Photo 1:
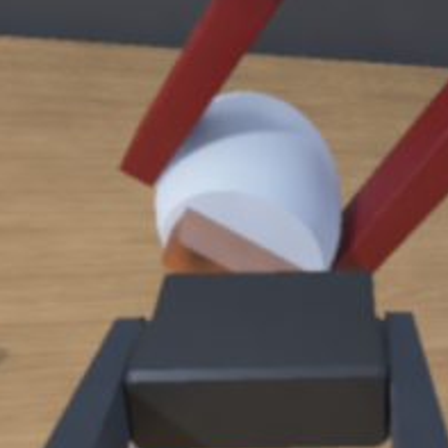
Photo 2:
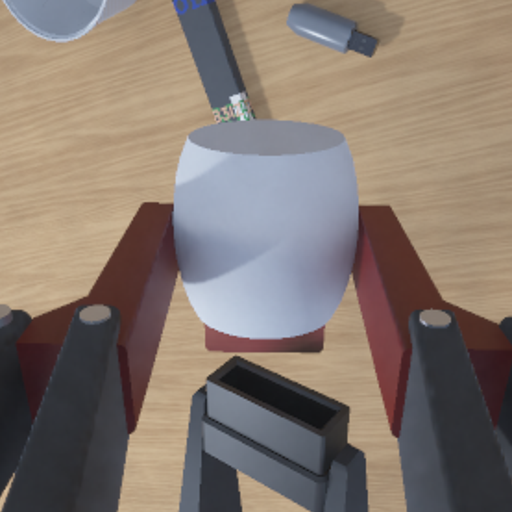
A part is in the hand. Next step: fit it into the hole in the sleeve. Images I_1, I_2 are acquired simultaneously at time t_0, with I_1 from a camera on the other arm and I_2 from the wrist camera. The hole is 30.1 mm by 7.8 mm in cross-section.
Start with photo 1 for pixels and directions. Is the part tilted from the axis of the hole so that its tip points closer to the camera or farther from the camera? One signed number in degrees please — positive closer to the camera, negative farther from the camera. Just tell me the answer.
0

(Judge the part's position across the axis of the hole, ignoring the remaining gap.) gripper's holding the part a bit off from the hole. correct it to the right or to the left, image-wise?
to the right

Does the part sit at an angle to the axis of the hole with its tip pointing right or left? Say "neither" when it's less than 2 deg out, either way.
neither

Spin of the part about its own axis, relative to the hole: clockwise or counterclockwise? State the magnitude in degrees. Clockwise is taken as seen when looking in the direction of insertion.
35 deg counterclockwise

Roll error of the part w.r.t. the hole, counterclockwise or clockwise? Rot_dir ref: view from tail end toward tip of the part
counterclockwise

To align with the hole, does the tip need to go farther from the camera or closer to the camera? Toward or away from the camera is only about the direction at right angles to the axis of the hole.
closer
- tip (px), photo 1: [237, 289]
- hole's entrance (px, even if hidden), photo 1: [269, 301]
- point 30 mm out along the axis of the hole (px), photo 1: [279, 202]
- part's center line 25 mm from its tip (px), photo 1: [249, 210]
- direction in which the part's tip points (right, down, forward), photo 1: [0.02, 0.40, -0.92]
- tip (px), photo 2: [264, 345]
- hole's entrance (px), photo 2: [275, 392]
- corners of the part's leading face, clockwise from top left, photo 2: [210, 337], [318, 338], [320, 353], [208, 351]
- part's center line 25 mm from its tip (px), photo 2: [265, 255]
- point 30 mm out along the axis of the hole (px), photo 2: [278, 285]
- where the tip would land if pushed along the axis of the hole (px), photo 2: [264, 373]
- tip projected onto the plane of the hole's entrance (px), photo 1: [232, 322]

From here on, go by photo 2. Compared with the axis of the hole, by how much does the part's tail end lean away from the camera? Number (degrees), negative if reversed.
0
